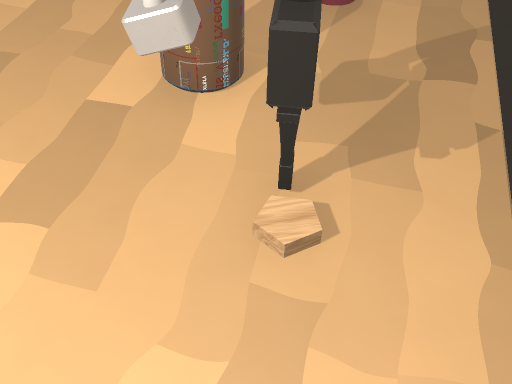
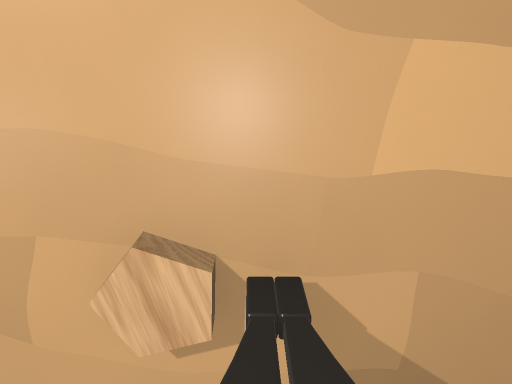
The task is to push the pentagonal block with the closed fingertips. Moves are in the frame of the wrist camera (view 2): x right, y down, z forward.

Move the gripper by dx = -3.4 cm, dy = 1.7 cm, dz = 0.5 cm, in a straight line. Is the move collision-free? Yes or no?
No

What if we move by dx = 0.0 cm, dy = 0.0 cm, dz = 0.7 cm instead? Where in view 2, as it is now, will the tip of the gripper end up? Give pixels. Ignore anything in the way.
(272, 282)
